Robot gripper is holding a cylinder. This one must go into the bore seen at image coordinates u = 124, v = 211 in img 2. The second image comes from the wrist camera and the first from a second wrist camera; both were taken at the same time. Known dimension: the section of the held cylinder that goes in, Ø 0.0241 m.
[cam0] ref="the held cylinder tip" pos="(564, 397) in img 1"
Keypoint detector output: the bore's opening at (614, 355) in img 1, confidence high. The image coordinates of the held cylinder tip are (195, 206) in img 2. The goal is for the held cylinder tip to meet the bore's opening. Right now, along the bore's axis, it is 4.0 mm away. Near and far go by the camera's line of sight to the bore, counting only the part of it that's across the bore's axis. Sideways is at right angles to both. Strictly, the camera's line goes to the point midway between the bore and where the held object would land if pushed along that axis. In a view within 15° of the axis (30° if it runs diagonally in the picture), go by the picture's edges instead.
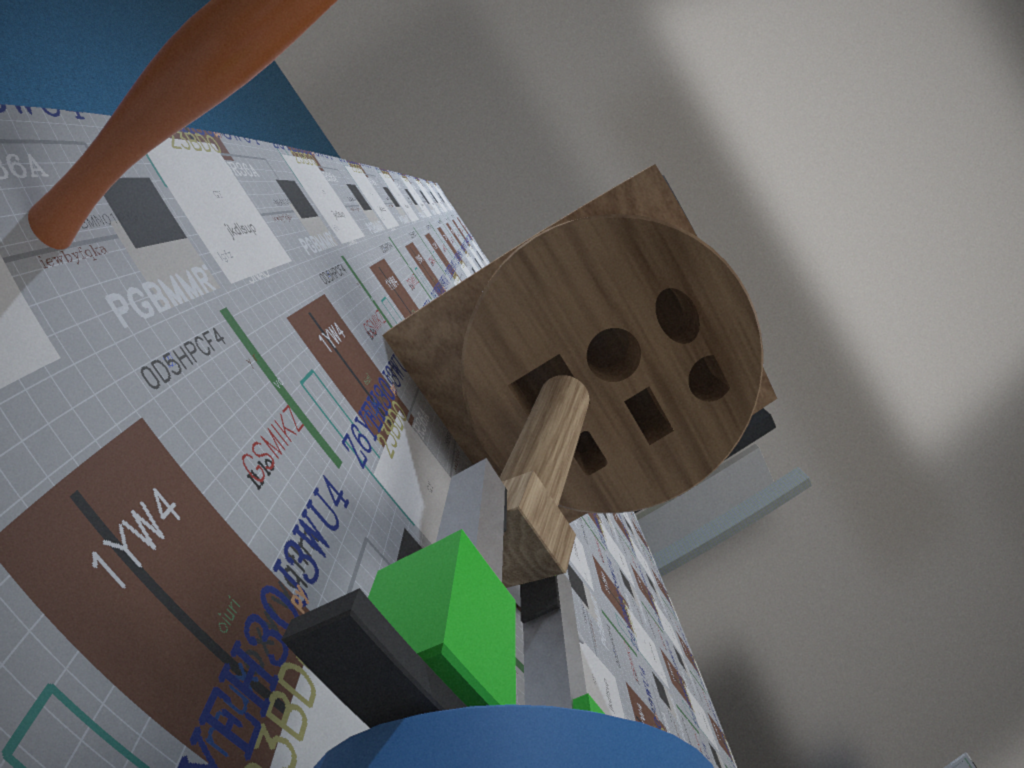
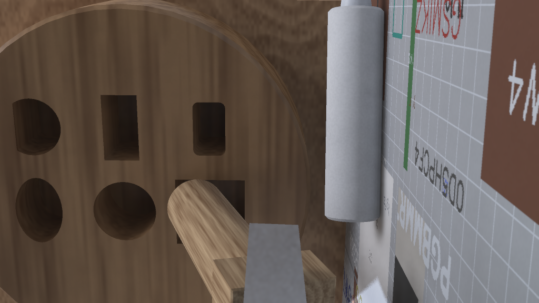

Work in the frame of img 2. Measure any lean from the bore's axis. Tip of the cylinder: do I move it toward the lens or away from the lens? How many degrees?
Toward the lens, 10°
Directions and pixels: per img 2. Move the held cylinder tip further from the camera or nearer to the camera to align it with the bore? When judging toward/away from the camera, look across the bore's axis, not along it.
Further
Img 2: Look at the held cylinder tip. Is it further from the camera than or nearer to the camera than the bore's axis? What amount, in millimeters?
16 mm nearer
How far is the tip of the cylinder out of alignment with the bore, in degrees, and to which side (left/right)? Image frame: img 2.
16 degrees, left
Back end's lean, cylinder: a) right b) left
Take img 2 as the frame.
a
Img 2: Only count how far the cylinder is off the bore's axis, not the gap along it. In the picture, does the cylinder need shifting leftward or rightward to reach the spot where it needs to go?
It needs shifting leftward.
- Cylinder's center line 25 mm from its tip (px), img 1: (554, 423)
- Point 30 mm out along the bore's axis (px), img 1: (625, 370)
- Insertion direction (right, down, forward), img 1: [0.00, -0.28, 0.96]
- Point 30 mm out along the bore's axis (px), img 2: (108, 240)
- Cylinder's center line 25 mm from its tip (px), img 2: (209, 226)
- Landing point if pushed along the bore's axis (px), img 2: (196, 203)
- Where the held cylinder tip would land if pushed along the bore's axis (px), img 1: (564, 395)
